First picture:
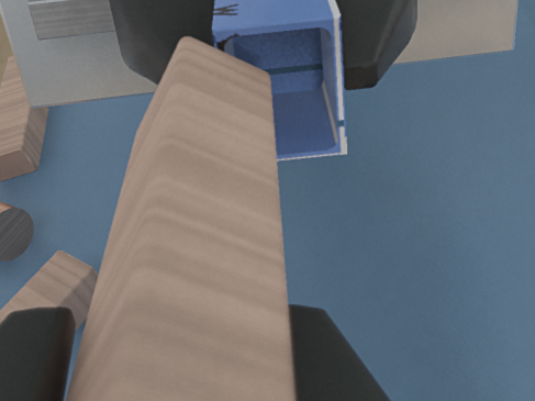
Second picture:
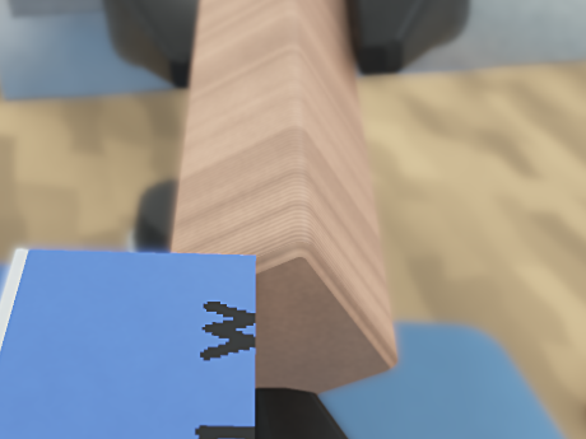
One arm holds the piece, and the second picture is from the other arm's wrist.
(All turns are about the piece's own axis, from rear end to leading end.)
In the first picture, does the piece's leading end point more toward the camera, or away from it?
Away
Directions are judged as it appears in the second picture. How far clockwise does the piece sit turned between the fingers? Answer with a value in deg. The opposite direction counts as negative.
-26
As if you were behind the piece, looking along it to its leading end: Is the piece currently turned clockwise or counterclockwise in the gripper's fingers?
Clockwise
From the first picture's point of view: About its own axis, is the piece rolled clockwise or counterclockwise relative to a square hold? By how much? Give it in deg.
Clockwise, 26°
